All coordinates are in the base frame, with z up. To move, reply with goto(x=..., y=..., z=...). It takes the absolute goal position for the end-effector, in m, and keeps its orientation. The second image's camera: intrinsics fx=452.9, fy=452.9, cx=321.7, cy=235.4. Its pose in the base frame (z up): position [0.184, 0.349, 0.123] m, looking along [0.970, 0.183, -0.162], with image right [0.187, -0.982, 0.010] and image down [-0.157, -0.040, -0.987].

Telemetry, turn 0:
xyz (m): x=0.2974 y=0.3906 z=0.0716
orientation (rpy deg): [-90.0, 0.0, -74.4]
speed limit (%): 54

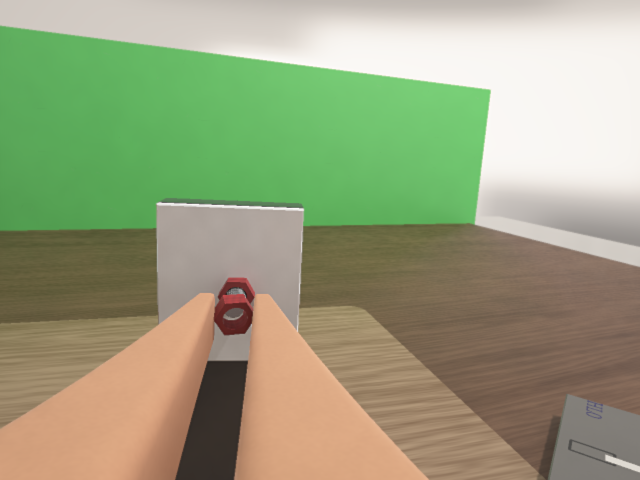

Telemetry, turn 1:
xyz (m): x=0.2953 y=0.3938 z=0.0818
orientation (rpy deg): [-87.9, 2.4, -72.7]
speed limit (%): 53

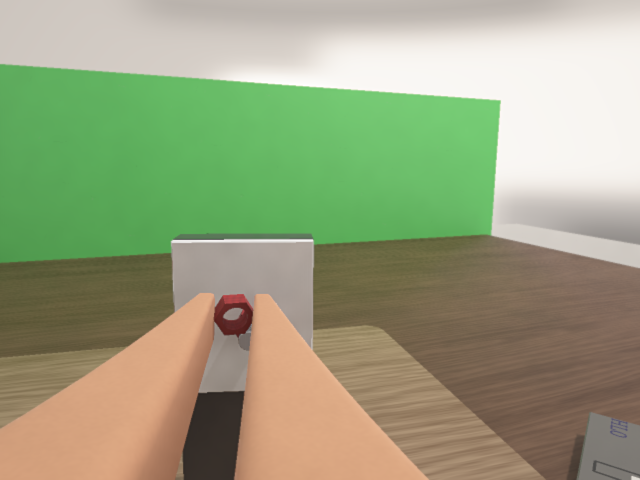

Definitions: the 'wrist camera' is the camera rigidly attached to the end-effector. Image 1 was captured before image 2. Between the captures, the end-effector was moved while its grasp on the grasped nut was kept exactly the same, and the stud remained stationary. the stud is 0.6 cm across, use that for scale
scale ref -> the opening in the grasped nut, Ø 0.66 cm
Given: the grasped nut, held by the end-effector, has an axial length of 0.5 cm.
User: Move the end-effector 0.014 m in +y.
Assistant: goto(x=0.2953, y=0.4078, z=0.0818)
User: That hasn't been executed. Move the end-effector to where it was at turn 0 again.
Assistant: goto(x=0.2974, y=0.3906, z=0.0716)
